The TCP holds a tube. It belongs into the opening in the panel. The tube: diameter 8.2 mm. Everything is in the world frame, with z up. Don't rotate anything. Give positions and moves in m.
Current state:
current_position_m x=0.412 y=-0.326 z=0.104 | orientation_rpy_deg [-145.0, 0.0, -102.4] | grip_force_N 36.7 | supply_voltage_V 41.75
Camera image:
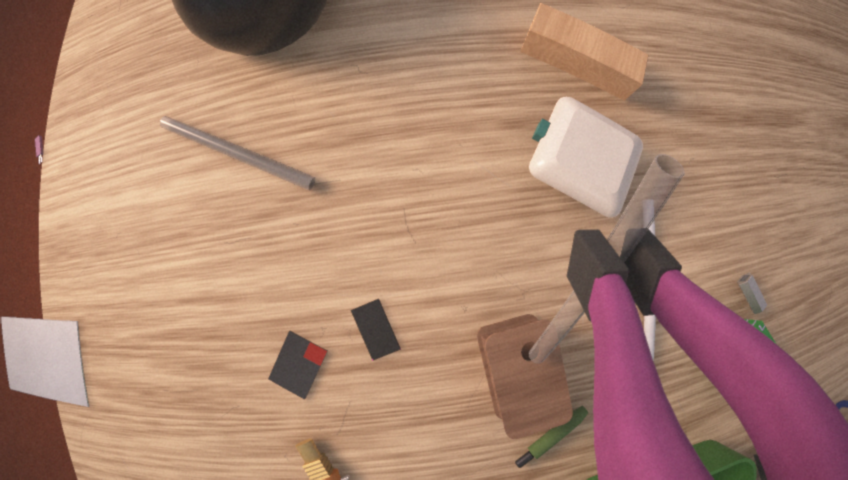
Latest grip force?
36.7 N
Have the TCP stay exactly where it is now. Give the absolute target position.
x=0.412 y=-0.326 z=0.104
